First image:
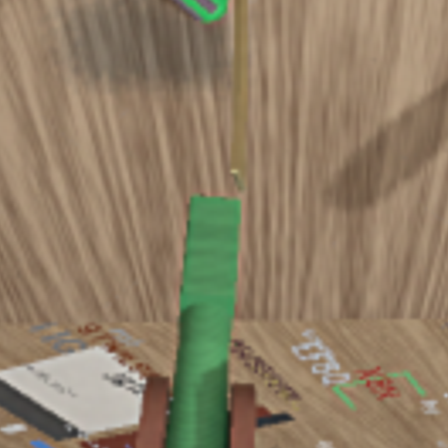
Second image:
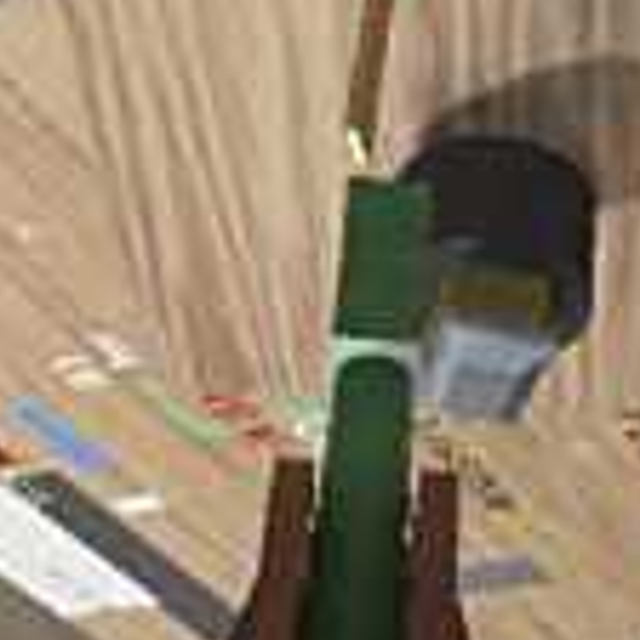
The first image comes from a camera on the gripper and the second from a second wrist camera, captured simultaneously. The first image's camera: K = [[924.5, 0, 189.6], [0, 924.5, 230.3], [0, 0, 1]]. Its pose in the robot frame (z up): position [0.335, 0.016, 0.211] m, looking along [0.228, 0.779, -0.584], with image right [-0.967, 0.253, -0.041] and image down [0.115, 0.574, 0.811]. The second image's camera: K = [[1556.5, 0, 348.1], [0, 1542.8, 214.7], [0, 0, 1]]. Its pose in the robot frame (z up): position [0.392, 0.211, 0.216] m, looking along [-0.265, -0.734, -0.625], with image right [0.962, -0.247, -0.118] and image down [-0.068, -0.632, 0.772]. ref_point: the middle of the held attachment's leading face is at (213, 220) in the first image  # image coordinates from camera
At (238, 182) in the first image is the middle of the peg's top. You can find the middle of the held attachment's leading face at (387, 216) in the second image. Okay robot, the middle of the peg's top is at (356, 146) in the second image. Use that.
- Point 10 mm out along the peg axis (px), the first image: (238, 239)
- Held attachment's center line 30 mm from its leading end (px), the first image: (197, 419)
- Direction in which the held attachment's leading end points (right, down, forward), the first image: [0.08, -0.79, 0.61]
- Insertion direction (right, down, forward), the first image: [0.04, -0.81, 0.58]
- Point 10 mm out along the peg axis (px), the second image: (342, 236)
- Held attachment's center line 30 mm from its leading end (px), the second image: (360, 545)
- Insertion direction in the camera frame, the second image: [0.12, -0.77, 0.62]
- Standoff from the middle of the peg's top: 7.2 mm
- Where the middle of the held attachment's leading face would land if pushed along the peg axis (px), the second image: (395, 152)
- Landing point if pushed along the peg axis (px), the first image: (215, 179)
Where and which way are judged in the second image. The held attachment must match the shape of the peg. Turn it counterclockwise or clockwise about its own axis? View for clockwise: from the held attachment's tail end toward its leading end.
Counterclockwise
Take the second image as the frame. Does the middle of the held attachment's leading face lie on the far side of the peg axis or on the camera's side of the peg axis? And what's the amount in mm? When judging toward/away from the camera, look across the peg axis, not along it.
Far side, 0.1 mm
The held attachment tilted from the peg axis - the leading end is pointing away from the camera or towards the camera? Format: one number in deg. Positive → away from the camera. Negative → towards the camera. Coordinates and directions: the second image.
-1
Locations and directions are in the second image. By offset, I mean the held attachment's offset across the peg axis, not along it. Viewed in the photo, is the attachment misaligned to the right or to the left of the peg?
Right
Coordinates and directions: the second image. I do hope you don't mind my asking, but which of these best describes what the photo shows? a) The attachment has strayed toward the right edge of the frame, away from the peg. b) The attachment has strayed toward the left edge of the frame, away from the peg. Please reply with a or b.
a
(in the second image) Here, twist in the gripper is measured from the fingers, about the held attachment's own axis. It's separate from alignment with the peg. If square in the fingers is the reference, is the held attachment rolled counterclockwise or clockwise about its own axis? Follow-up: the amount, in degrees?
0°
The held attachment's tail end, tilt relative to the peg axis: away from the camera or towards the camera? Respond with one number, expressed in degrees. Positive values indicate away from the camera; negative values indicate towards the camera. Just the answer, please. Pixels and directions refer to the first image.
-2
